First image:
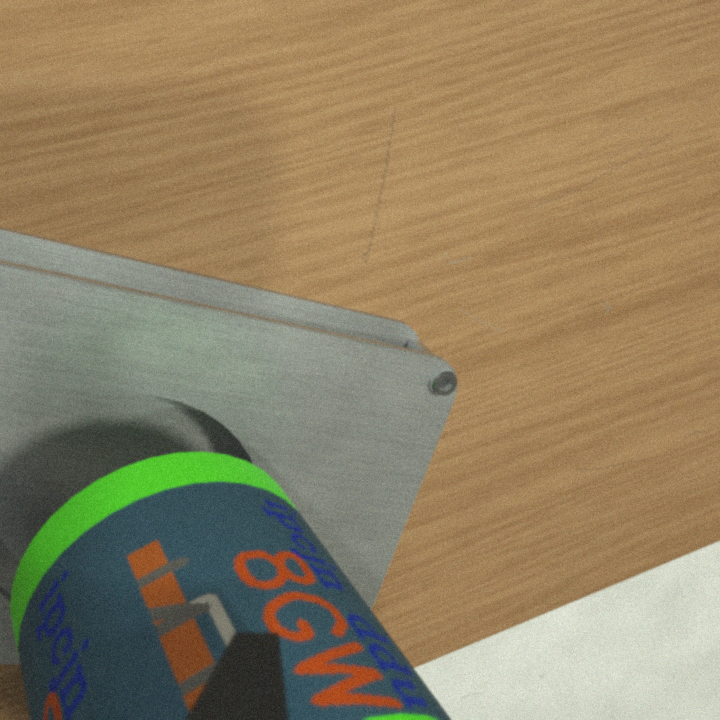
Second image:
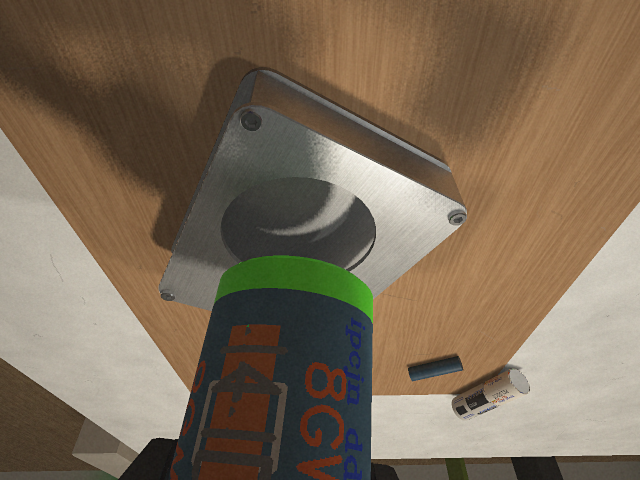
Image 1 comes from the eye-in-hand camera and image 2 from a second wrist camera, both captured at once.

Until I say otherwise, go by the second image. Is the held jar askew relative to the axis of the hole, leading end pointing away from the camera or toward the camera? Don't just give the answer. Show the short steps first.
If it were straight, the held jar would be seen about 55° from end-on
It's seen about 66° from end-on
Its back end leans 66 - 55 = 11° away from the camera, so its leading end points toward the camera
So: Toward

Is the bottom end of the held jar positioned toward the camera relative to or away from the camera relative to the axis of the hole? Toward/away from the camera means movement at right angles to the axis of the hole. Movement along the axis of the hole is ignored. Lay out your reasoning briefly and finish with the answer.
The second image: leading end at (297, 291), hole at (299, 238)
The first image: leading end at (162, 568), hole at (124, 519)
Let g be the gap along the axis, d the offset away from the second image's camera, and s the offset to the right in the second image
s ≈ 0.0 mm
In the second image it looks 19.7 mm out along the axis: 0.74 g + 0.68 d = 19.7
In the first image it looks 6.6 mm across the axis (right is positive): 0.99 d - 0.17 s = 6.6
Solving: g = 20.5 mm, d = 6.7 mm
So: Away

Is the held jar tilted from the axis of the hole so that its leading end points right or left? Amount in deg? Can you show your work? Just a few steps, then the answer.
Leading end at (297, 291)
50 mm back along its center line: (276, 441)
If it were straight, that would be at (292, 437)
The difference has a component of 15.5 px left
At about 3.42 px/mm, that's 15.5 / 3.42 = 4.5 mm
Its back end leans asin(4.5 / 50) = 5° that way, so its leading end points right
So: 5° right
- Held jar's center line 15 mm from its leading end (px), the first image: (185, 619)
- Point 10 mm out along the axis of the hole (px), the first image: (126, 546)
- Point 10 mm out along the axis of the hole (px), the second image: (298, 257)
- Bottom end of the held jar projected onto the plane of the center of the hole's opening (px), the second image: (298, 249)
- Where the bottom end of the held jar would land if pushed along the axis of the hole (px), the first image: (154, 511)
